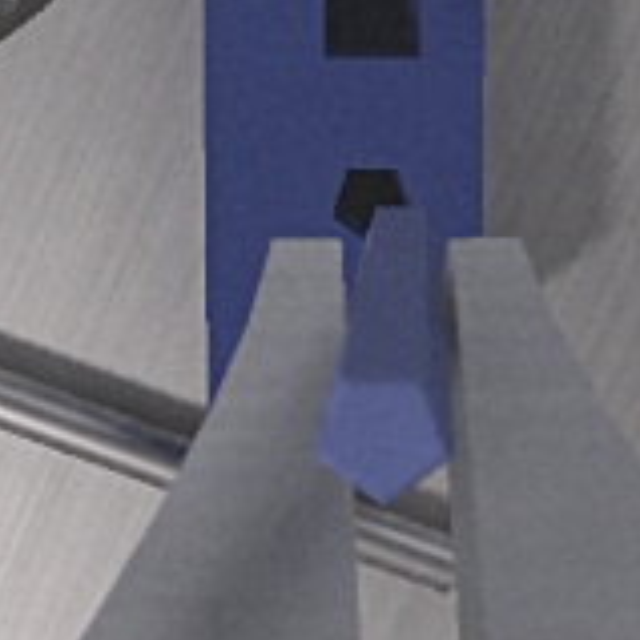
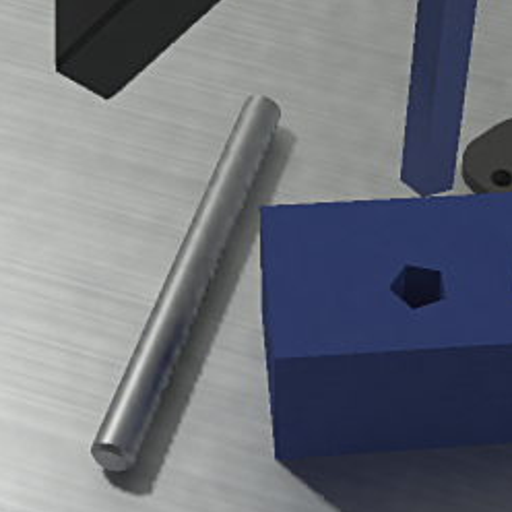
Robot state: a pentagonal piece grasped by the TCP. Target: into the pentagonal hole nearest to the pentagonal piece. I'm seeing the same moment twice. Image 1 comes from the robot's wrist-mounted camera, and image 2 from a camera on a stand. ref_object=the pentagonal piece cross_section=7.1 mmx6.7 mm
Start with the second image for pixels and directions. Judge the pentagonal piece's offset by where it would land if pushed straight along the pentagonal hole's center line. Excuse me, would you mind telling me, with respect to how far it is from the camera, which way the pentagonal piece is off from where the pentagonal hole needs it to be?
Too near the camera
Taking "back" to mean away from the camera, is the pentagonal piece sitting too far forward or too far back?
too far forward
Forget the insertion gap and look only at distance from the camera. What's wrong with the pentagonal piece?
Too close to the camera.
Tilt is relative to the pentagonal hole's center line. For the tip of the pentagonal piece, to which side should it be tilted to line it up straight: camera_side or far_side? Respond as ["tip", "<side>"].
["tip", "far_side"]
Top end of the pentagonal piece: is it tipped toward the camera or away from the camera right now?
away
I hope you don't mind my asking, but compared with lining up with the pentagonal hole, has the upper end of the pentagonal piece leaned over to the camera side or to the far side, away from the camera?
Far side
